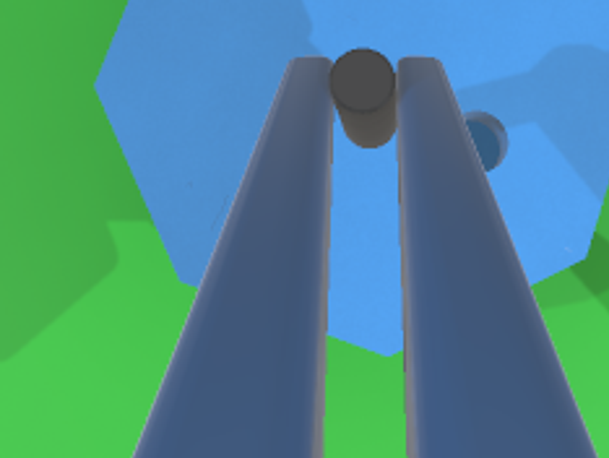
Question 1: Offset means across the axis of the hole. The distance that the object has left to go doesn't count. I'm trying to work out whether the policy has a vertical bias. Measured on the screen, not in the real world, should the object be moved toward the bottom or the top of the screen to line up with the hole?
Bottom

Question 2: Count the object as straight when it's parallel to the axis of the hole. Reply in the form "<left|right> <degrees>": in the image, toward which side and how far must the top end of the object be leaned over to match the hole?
right 2

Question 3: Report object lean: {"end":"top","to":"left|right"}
{"end":"top","to":"left"}

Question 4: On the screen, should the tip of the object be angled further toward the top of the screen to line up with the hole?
Yes

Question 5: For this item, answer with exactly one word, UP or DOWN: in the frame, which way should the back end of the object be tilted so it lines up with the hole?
DOWN

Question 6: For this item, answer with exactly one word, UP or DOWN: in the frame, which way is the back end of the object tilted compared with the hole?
UP

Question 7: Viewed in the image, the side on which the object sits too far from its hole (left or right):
Left

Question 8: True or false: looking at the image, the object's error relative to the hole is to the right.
False
